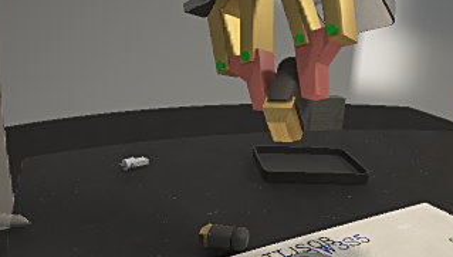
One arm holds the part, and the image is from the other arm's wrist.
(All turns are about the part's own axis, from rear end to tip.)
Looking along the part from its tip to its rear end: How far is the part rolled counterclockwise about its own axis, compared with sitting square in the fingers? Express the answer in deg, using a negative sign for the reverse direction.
-17

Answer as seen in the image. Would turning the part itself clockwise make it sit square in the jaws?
No

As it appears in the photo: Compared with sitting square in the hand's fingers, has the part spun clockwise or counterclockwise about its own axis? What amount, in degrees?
Clockwise, 17°

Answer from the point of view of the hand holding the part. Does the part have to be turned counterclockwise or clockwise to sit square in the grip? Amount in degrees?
Clockwise, 17°
